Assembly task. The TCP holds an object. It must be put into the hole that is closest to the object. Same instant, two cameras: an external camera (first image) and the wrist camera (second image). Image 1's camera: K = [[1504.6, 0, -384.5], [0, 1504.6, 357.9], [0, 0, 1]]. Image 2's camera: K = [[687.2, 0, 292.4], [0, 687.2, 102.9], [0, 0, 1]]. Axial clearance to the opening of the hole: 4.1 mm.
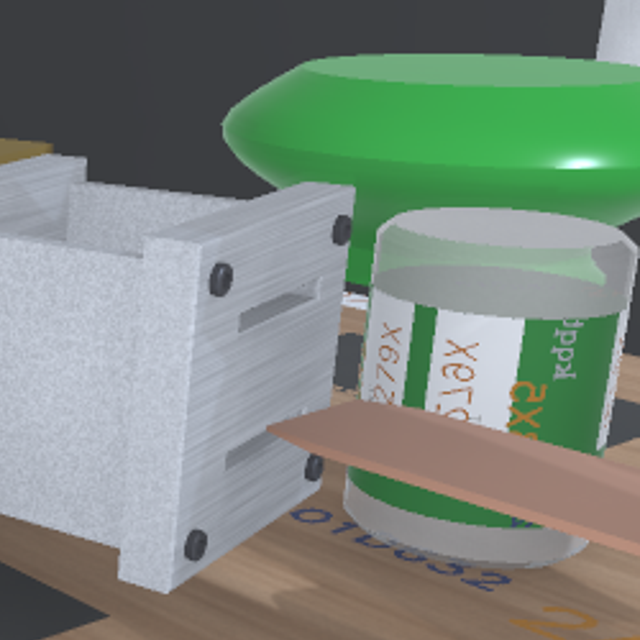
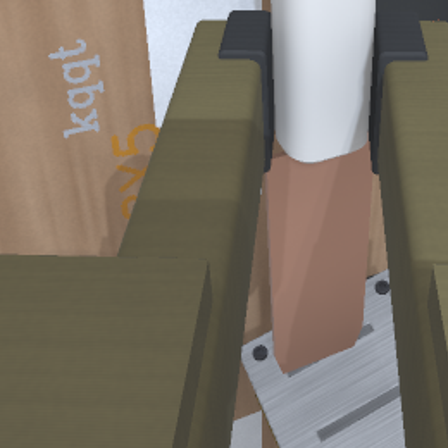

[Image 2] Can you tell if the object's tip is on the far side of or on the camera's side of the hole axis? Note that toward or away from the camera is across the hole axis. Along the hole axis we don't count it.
Camera's side
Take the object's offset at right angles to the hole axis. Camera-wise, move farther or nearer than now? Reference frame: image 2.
Farther
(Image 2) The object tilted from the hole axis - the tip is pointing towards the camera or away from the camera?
Towards
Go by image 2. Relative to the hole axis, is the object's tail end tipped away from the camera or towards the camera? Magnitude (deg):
Away, 2 degrees
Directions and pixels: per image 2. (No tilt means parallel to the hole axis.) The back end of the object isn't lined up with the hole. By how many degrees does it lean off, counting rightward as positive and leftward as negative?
+12°
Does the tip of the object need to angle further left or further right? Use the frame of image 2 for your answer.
Further right
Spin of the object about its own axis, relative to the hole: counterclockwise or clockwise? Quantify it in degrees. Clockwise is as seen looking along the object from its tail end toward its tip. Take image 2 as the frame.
0 degrees
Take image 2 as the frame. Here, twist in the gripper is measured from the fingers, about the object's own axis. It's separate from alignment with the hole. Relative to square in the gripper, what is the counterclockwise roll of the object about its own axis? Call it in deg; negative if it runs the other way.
26
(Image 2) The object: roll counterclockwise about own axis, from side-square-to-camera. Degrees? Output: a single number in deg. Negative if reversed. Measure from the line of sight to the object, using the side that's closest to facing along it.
26
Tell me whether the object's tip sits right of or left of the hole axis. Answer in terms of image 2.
Left
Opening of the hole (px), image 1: (267, 440)
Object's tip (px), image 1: (312, 414)
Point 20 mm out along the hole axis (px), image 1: (417, 474)
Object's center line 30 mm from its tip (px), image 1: (530, 477)
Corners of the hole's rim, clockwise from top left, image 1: (227, 455), (306, 409), (304, 426), (225, 474)
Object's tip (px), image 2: (318, 359)
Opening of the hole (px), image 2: (329, 348)
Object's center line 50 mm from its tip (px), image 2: (320, 220)
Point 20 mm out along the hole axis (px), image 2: (316, 306)
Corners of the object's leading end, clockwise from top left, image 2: (282, 371), (352, 344), (353, 346), (283, 373)
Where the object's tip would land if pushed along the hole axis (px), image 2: (321, 367)
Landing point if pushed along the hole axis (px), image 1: (283, 408)
